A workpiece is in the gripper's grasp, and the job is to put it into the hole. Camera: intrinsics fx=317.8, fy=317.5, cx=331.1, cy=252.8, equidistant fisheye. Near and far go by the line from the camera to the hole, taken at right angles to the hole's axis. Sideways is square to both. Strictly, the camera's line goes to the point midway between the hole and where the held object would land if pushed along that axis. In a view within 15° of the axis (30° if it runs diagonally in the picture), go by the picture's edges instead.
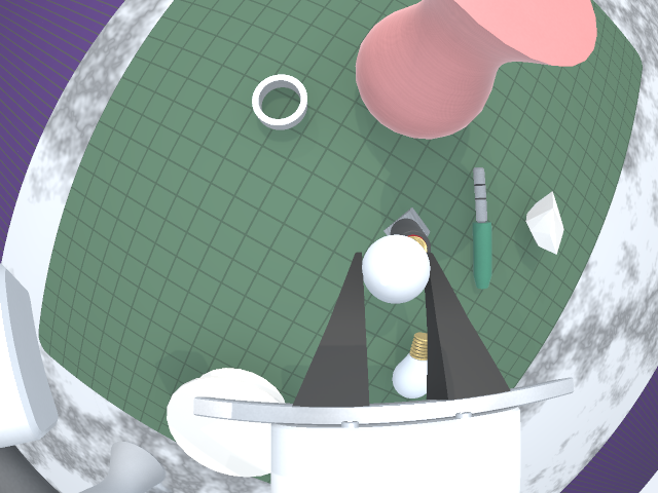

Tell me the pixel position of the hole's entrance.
[412, 249]
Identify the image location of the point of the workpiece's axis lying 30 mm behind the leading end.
[392, 272]
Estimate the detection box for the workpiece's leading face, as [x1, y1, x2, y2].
[401, 236, 427, 262]
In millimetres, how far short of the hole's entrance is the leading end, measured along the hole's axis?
5.9 mm
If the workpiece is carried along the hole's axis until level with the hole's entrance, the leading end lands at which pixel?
[412, 245]
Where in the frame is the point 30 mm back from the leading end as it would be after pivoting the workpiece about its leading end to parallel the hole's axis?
[426, 275]
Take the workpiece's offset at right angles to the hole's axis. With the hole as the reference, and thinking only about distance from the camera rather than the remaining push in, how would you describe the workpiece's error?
Closer to the camera than the target
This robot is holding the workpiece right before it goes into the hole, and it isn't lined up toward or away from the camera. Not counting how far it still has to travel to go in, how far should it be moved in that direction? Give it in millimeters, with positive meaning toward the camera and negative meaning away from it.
-1.6 mm
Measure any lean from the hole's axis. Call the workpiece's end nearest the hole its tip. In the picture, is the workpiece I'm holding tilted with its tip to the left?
No
